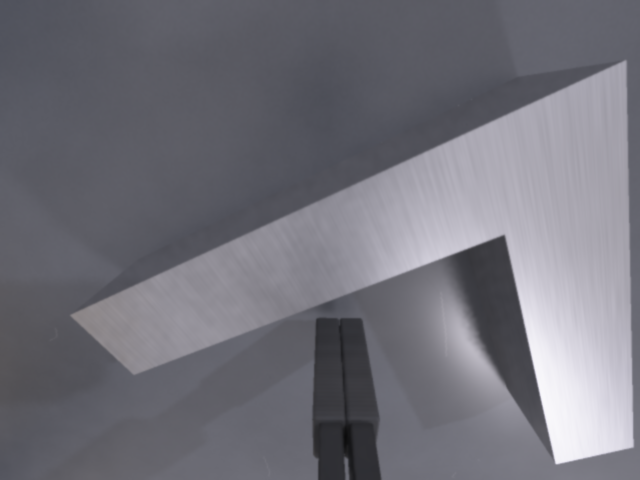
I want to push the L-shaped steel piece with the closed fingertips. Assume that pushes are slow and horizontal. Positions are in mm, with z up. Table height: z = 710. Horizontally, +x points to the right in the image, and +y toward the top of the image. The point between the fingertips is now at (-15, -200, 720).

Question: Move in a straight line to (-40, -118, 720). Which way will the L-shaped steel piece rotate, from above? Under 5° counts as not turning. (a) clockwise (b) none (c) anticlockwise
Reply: a
